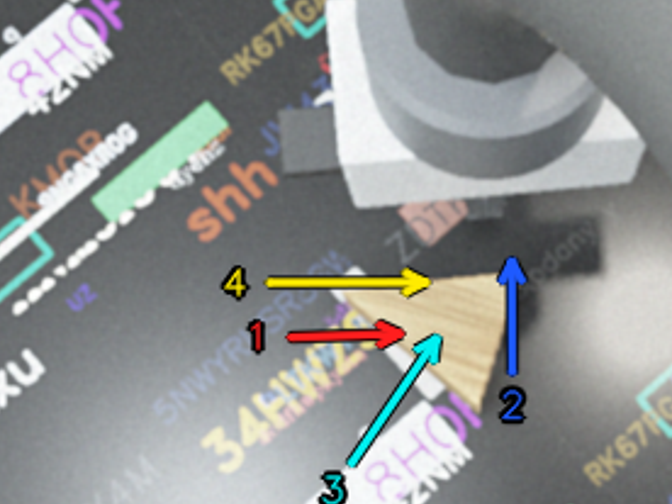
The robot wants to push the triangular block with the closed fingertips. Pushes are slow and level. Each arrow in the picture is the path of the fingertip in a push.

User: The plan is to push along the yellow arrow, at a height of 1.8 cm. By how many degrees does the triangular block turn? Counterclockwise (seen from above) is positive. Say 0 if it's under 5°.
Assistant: 0
